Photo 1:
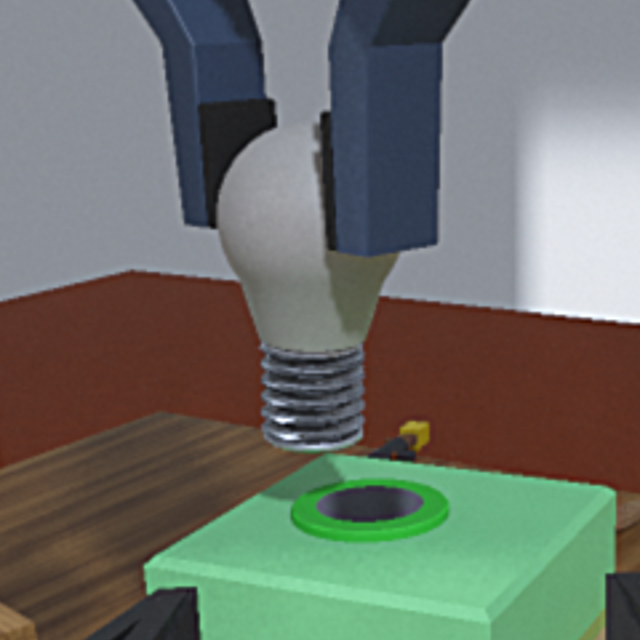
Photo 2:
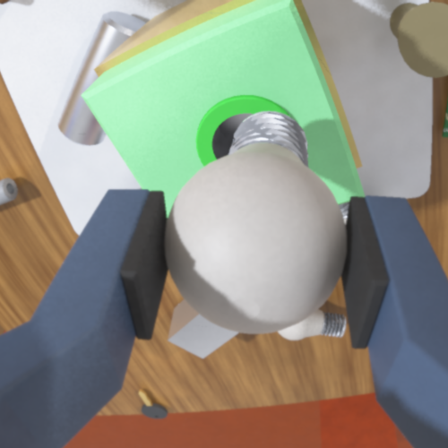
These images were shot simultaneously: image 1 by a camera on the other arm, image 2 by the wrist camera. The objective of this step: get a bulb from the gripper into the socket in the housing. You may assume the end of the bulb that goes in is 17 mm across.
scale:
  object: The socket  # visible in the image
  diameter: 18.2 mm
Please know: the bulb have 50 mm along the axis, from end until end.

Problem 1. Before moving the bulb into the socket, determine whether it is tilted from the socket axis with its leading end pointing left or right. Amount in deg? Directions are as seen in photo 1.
3° left
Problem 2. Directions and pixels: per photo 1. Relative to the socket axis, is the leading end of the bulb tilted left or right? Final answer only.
left
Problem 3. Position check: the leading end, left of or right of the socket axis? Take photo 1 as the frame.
left
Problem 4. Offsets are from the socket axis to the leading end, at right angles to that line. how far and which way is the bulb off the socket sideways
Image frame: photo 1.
8.9 mm left
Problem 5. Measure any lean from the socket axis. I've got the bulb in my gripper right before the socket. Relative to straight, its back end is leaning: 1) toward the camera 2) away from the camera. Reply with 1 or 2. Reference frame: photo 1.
1
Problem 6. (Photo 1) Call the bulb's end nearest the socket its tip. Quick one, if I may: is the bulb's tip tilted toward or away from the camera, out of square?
Away
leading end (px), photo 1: [313, 435]
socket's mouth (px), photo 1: [369, 503]
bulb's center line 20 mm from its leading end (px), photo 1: [312, 317]
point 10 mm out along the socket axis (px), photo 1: [367, 446]
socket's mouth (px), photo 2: [247, 145]
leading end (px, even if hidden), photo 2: [270, 143]
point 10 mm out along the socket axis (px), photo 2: [246, 164]
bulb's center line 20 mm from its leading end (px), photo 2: [263, 190]
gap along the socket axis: 12.2 mm
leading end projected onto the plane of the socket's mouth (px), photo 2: [269, 121]
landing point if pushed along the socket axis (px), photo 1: [317, 505]
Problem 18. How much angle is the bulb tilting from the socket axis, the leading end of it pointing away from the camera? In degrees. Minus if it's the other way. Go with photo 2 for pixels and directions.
0
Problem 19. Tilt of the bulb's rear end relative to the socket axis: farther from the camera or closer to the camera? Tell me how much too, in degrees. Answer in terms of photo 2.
0°
